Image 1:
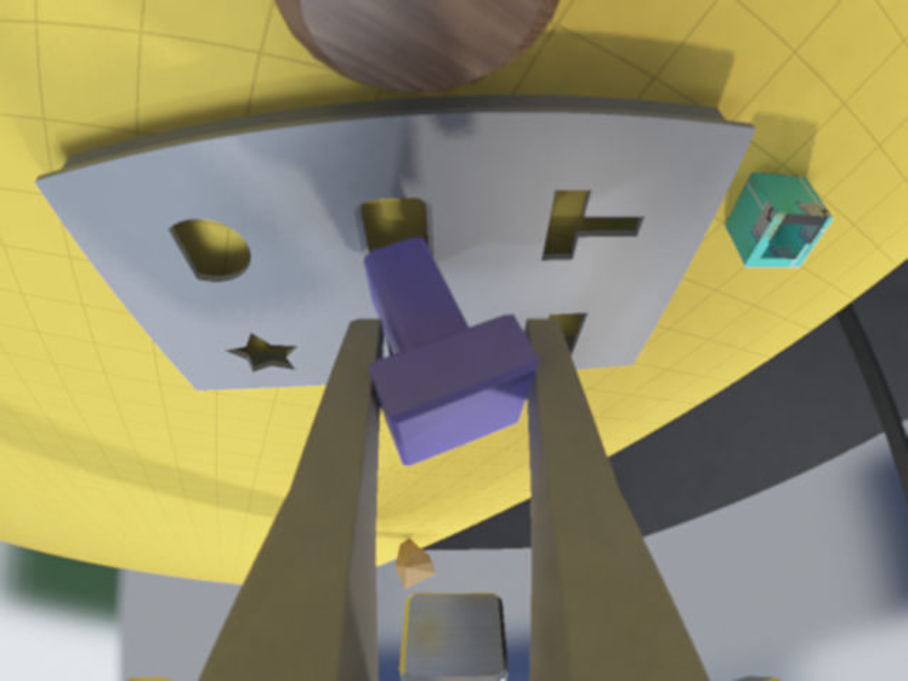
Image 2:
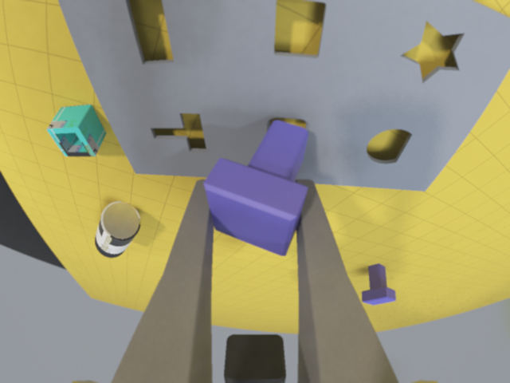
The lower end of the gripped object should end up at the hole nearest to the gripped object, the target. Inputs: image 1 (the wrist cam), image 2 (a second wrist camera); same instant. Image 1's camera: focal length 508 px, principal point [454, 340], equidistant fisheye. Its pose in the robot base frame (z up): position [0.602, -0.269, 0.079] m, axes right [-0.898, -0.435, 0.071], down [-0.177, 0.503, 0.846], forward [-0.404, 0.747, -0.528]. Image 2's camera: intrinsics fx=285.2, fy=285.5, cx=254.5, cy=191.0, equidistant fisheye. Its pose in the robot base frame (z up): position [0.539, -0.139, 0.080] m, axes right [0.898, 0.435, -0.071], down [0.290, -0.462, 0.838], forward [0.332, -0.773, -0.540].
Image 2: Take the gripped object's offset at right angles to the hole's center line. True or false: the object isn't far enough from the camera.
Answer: True

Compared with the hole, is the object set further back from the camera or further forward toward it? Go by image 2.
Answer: Further forward

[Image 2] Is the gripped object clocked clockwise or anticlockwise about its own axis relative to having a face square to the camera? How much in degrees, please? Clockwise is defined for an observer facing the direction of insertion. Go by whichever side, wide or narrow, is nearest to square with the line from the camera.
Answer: 13 degrees anticlockwise

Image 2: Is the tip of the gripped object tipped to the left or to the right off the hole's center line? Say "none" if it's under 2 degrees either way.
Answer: Right

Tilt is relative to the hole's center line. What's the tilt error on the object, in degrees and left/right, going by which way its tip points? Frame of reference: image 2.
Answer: 19° right

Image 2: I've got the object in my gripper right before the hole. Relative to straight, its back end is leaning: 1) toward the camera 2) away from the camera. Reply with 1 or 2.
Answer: 1

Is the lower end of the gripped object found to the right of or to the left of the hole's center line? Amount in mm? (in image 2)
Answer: 0.5 mm right
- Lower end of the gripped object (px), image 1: [397, 272]
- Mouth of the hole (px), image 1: [396, 234]
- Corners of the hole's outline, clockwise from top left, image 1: [358, 204], [426, 199], [429, 261], [370, 265]
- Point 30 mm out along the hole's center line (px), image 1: [396, 370]
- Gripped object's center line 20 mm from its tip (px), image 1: [435, 357]
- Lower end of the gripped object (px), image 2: [288, 143]
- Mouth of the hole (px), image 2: [286, 138]
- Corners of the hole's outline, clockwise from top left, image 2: [270, 119], [307, 121], [301, 155], [268, 152]
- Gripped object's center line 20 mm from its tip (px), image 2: [265, 188]
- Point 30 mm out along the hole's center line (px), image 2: [286, 212]
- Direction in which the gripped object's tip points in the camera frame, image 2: [0.39, -0.76, 0.53]
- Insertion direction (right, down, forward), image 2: [0.07, -0.84, 0.54]
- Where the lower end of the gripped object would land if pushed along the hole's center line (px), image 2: [288, 129]
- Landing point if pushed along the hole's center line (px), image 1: [397, 249]
